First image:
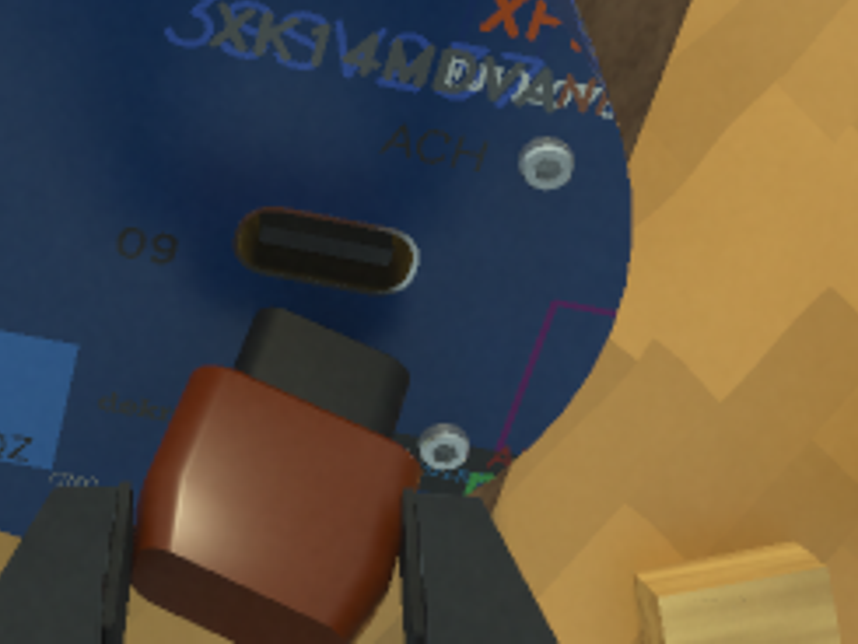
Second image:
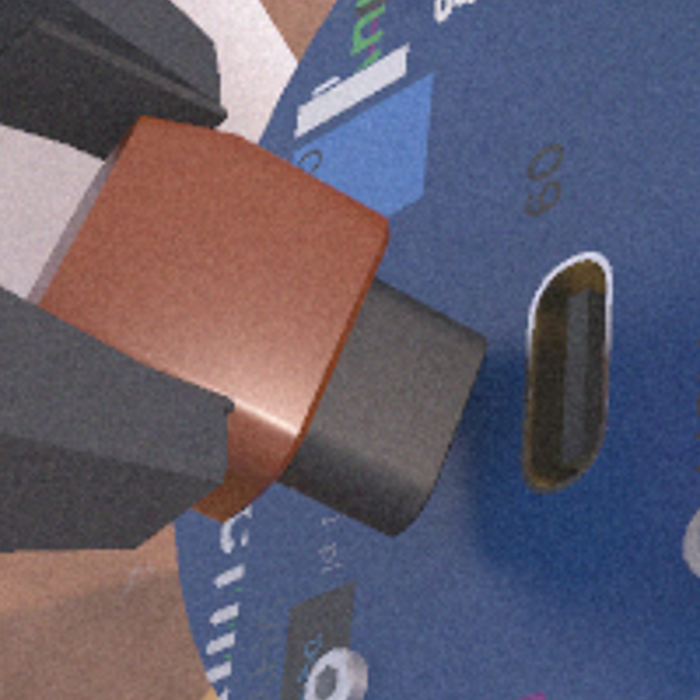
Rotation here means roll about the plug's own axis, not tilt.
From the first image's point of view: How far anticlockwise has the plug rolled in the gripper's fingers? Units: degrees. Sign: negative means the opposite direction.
-12
